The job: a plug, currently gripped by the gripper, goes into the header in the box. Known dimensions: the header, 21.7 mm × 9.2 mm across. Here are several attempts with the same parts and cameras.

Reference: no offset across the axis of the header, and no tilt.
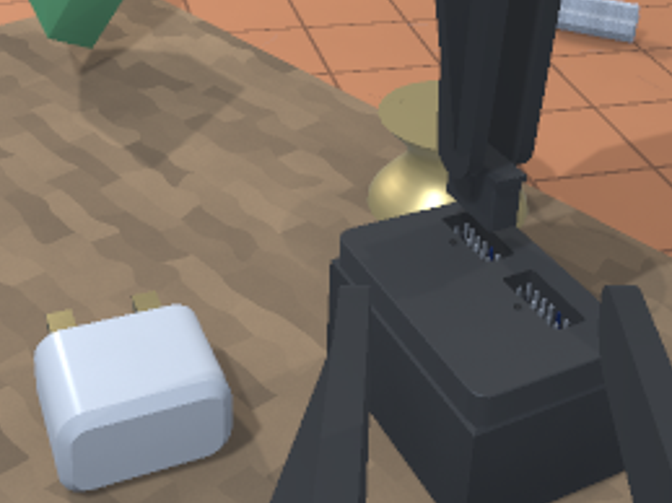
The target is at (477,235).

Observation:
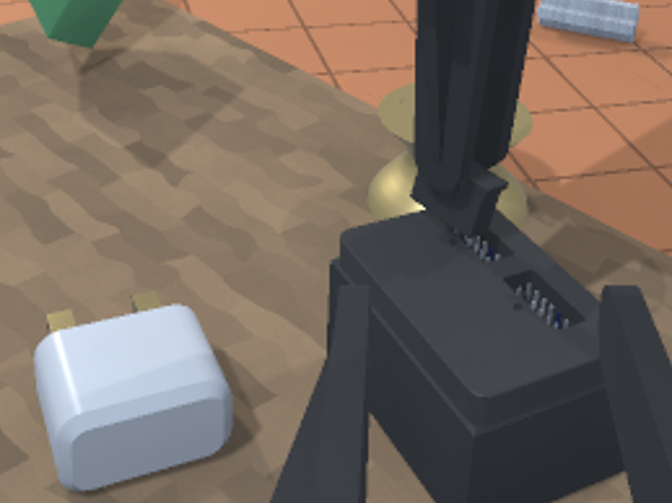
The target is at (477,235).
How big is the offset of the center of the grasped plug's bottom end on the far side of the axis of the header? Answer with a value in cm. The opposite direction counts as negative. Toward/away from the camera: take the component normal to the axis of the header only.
0.15

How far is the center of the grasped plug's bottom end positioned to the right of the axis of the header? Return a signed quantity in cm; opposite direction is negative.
-0.80

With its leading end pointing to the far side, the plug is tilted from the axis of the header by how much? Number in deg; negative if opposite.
-2.0

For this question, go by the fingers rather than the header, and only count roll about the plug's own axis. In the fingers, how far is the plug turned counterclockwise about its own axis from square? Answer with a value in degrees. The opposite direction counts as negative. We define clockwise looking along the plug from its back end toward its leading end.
-0.5

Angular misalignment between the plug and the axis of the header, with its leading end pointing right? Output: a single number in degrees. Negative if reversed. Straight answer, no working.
-10.3

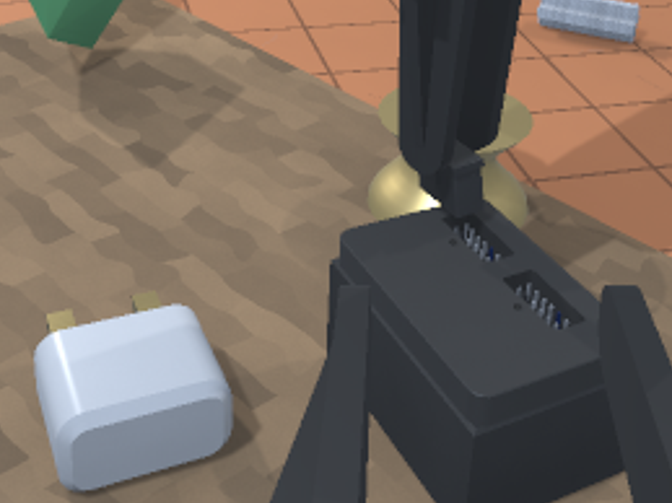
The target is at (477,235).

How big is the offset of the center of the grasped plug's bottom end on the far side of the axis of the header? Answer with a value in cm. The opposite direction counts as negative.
1.18

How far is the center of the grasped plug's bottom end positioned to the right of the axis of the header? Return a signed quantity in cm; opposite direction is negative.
-0.78

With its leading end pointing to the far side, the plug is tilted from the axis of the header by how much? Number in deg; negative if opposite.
-1.4

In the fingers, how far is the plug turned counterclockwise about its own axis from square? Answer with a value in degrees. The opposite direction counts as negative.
-19.8

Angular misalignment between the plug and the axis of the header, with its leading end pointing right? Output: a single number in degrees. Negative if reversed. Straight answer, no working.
9.3

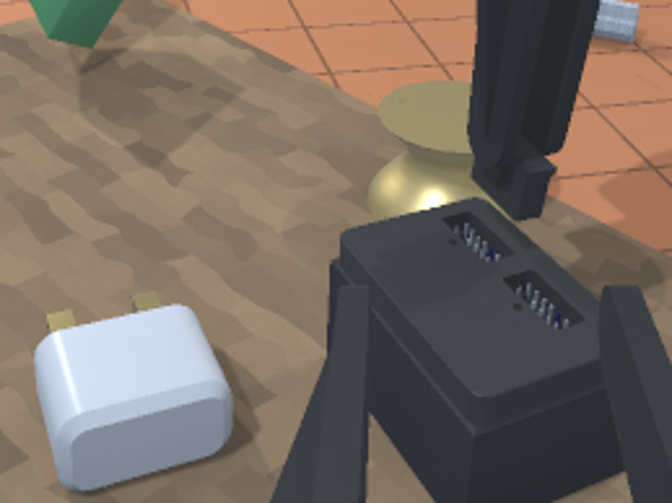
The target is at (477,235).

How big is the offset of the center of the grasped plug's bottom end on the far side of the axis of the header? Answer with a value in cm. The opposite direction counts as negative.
0.12

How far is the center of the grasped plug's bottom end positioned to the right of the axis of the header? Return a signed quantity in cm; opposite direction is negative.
0.58

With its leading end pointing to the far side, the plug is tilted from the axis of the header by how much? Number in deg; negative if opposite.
1.1

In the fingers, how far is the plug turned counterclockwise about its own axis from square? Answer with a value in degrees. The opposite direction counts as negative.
-0.1

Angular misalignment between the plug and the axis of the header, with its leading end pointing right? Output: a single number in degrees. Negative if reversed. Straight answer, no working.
-5.3

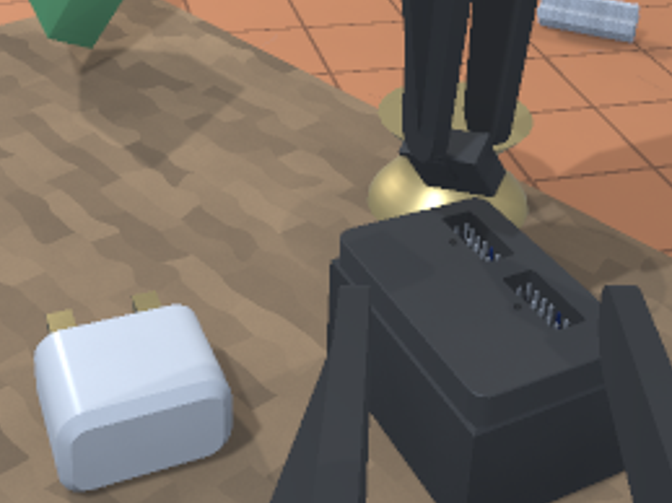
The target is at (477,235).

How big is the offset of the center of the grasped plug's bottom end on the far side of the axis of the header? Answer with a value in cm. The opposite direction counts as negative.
0.11

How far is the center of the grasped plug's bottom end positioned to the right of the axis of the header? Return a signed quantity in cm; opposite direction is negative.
-0.45

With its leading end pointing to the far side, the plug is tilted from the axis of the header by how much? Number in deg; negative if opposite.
23.6

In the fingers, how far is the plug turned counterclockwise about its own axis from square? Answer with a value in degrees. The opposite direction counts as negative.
29.9

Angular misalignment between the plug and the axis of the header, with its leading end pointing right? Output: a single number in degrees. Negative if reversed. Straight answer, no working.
24.7

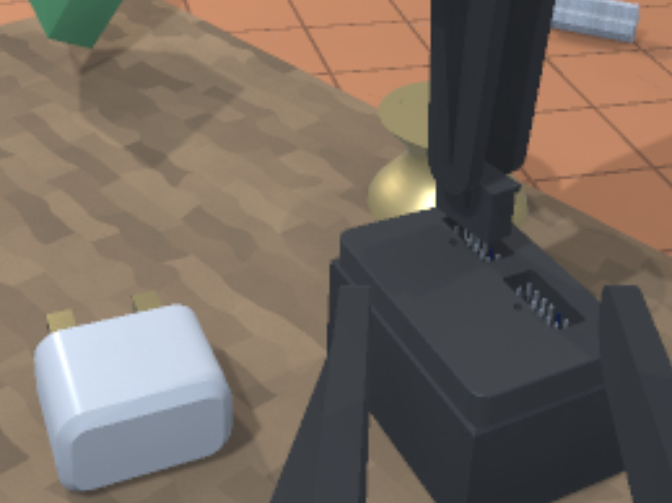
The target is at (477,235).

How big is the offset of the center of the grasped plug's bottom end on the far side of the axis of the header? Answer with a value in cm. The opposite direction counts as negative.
-0.22

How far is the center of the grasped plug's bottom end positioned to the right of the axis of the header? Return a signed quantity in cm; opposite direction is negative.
-0.19

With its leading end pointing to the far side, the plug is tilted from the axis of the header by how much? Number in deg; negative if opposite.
0.0

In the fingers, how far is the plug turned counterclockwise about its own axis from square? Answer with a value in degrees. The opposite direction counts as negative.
-3.4

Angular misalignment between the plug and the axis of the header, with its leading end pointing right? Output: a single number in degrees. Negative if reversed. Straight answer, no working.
0.0

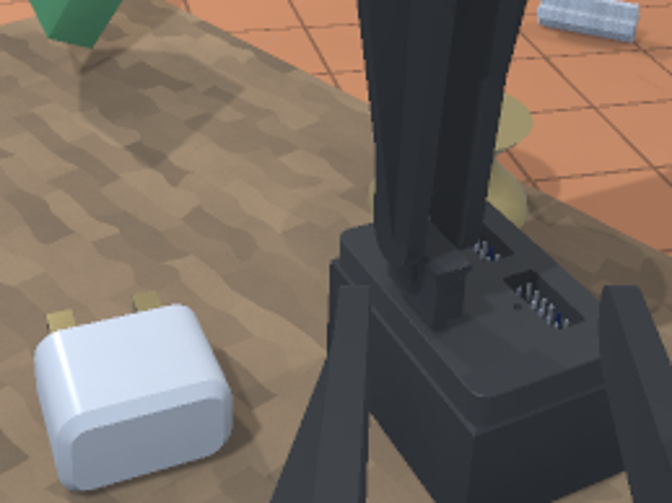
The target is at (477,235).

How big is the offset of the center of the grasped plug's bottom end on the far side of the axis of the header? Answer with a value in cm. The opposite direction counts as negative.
-3.08

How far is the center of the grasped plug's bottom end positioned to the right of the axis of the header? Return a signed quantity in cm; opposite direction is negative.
-1.16

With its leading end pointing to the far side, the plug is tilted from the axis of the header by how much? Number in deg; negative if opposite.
1.8

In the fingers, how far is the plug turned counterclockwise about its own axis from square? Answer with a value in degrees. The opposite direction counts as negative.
-0.5

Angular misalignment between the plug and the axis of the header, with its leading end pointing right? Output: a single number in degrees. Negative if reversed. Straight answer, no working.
0.0

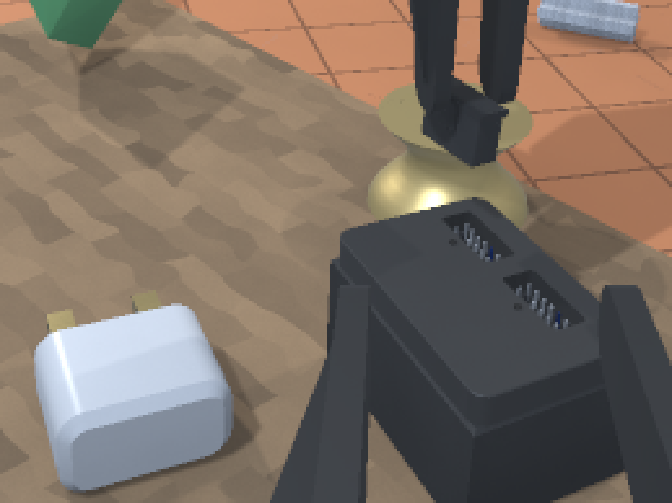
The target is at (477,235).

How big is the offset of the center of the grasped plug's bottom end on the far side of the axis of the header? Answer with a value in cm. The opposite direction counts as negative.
0.90

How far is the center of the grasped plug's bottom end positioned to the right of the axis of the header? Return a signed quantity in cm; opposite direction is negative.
-0.75

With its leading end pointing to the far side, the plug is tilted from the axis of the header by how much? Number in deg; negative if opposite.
-2.4

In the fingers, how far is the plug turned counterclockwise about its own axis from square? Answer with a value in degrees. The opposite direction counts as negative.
18.2

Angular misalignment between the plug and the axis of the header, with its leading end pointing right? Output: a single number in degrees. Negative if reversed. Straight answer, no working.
-3.4
